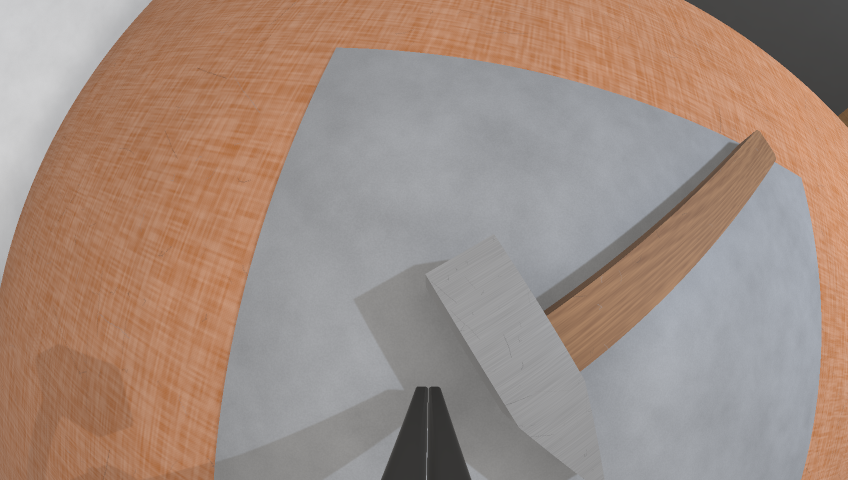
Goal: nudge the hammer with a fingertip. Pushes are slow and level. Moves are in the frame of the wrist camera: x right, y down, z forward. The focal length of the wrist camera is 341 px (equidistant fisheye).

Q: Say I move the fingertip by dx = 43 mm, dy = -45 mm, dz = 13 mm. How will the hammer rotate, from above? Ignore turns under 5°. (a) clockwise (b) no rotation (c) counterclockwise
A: a
